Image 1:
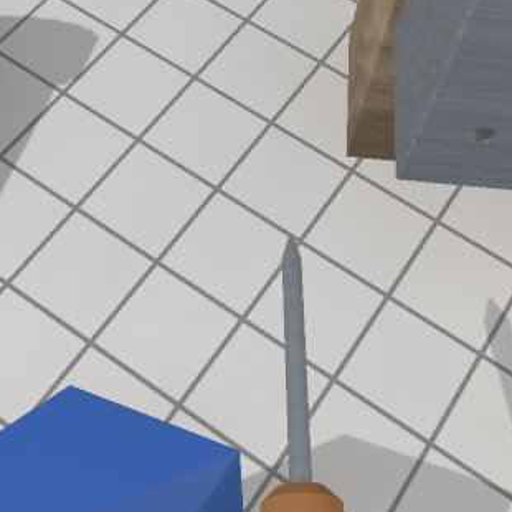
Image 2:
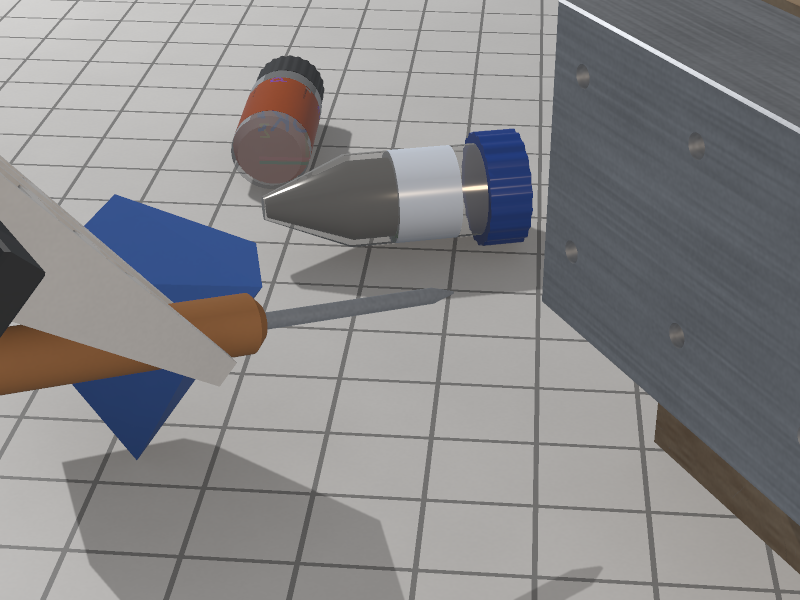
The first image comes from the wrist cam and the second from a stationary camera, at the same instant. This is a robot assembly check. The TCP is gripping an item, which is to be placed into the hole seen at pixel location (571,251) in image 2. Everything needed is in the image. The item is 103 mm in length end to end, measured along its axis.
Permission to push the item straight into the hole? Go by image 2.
Not yet. Swing the item's back end 3° toward the bottom of the picture and 7° to the far side, pivoting on its tip. Move the item 2 mm toward the top of the picture and 30 mm to the near side. Then guide it straight in.
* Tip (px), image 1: (290, 234)
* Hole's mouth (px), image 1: (481, 135)
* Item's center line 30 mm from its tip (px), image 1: (298, 420)
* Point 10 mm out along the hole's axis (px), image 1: (486, 197)
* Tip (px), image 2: (453, 292)
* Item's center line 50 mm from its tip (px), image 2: (200, 330)
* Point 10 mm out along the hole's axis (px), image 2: (519, 263)
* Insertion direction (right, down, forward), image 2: [0.90, -0.20, 0.38]
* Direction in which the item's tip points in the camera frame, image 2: [0.87, -0.13, 0.48]
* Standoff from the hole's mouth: 9 mm
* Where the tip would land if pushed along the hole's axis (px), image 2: (497, 282)
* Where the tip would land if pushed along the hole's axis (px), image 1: (293, 183)
